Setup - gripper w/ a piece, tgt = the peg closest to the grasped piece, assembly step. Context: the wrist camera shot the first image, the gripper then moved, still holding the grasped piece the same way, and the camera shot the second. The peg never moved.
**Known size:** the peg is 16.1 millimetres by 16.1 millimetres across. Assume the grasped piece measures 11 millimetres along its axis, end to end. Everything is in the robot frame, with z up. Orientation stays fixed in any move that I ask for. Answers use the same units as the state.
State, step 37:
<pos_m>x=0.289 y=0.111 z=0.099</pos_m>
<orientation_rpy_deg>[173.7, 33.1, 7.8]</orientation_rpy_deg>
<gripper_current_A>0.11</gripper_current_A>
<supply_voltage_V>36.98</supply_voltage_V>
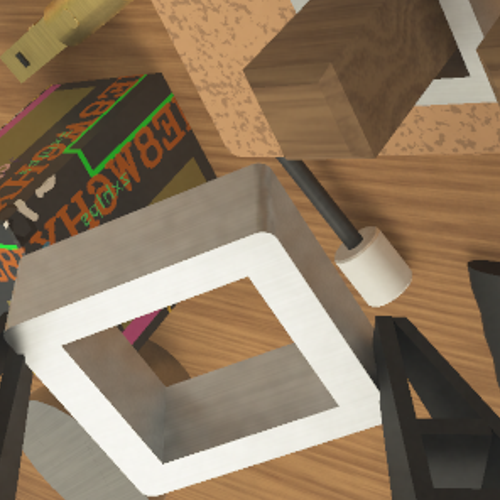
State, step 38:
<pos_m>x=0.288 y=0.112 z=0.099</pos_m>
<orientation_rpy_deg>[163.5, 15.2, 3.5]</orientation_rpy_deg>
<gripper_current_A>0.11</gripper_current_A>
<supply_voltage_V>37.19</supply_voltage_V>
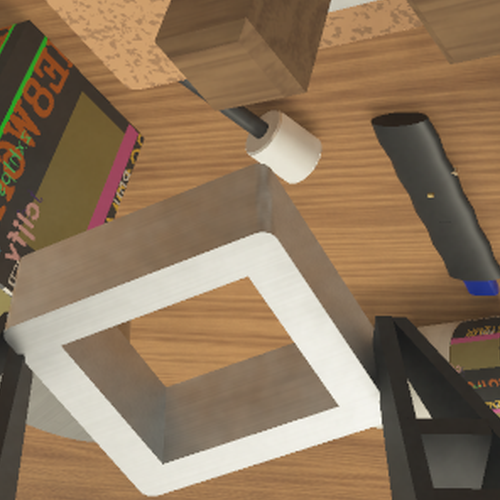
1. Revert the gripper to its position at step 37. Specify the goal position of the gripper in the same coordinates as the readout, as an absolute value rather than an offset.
x=0.289 y=0.111 z=0.099
